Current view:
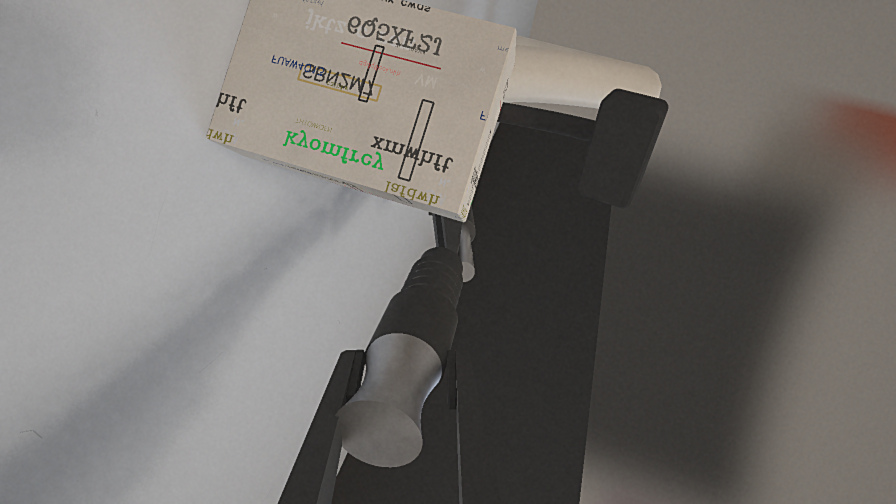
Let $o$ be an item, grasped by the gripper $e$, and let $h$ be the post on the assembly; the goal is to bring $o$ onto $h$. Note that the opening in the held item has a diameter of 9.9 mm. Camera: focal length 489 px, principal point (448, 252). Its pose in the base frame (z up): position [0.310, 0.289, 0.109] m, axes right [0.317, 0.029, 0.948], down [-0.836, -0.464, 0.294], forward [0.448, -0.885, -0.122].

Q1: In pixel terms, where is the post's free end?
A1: (463, 272)
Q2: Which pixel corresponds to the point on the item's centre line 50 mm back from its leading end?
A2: (409, 349)
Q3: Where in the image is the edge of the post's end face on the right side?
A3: (474, 271)
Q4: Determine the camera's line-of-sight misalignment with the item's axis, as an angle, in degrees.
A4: 31°
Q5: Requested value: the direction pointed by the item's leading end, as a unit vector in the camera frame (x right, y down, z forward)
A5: [0.17, -0.46, 0.87]
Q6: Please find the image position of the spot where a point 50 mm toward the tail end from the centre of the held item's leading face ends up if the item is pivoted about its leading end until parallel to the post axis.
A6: (441, 347)
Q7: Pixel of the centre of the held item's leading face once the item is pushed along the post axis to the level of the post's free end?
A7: (441, 260)
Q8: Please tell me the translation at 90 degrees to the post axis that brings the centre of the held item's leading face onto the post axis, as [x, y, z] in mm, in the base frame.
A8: [0.0, -4.1, 9.3]
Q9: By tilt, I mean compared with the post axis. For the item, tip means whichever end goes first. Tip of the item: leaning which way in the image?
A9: Right
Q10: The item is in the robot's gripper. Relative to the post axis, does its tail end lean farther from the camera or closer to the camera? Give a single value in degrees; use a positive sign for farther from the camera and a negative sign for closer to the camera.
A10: 1
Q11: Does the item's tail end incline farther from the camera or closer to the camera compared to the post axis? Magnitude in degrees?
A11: farther, 1°
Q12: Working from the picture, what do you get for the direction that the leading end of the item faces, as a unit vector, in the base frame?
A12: [0.83, -0.55, -0.08]
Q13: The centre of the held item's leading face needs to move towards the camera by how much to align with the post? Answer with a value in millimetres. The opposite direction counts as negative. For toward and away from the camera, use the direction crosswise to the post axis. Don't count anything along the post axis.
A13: -5.6
